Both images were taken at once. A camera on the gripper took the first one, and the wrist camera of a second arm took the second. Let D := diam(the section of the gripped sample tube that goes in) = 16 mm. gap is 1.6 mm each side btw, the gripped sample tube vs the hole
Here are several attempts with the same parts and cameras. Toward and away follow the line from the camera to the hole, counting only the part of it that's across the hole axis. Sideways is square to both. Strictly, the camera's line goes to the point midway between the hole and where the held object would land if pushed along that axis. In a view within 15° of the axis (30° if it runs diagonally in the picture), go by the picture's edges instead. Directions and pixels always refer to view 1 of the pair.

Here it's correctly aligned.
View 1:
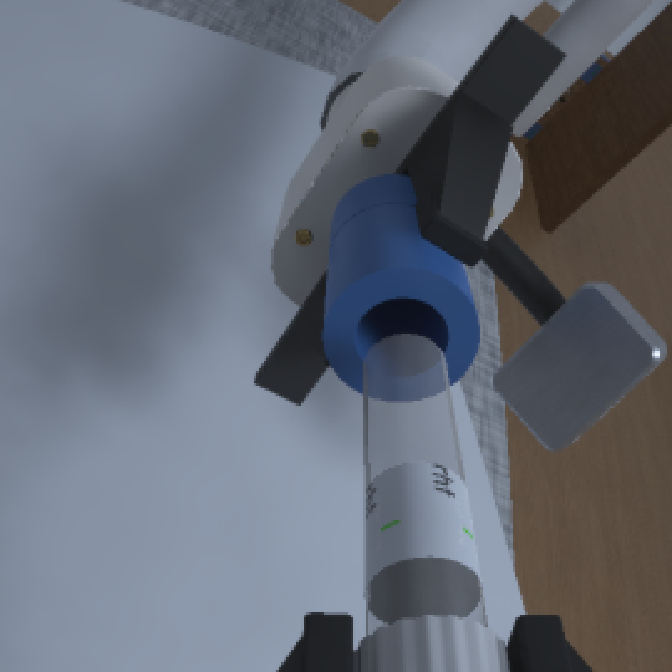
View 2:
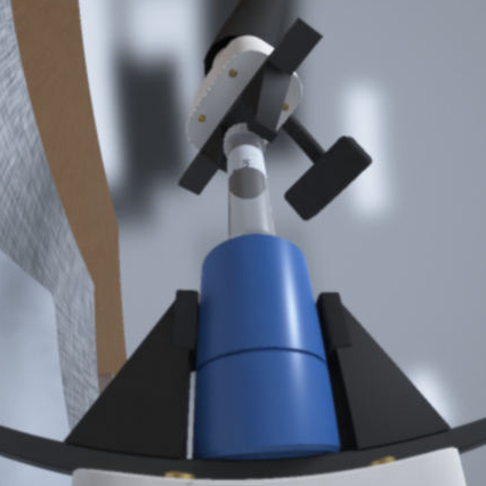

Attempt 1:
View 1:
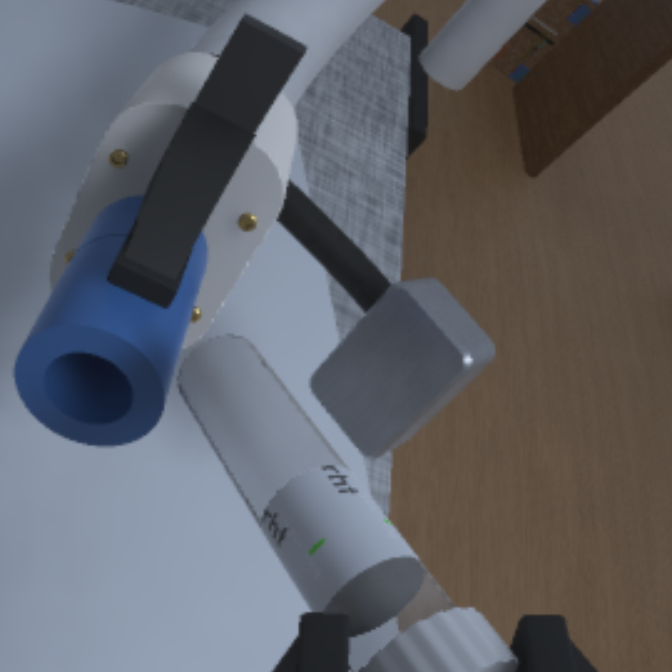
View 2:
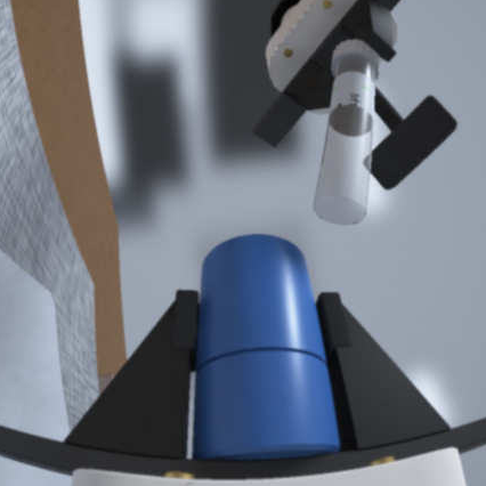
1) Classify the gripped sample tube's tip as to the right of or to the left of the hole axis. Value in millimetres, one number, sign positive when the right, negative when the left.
+23
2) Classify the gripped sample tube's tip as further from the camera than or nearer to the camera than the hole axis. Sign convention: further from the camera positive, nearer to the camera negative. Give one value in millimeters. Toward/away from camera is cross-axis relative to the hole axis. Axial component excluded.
-20
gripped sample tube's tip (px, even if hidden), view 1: (217, 370)
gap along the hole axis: 6 mm

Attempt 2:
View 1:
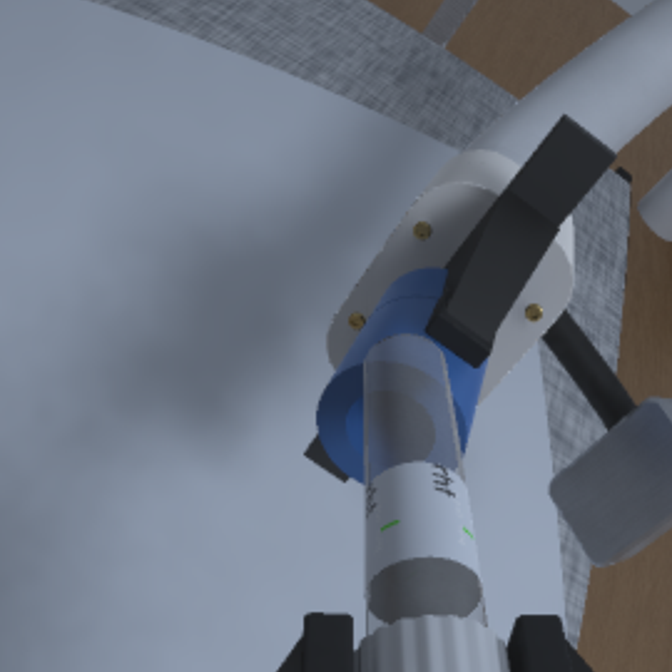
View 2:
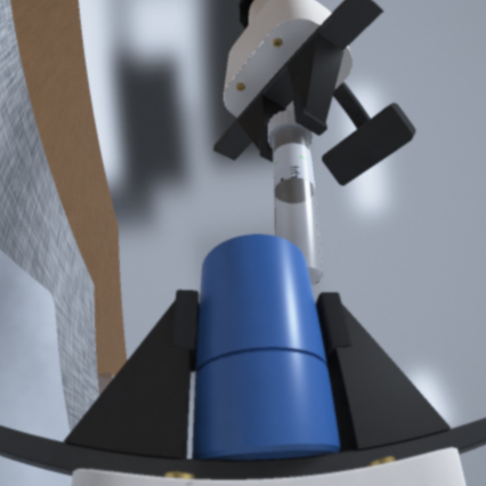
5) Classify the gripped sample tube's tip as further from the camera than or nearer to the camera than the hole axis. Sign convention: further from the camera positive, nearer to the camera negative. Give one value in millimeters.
-17
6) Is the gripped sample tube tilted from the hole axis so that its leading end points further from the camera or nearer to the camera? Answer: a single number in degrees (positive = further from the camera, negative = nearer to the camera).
-1
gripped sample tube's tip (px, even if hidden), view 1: (404, 366)
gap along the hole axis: 2 mm
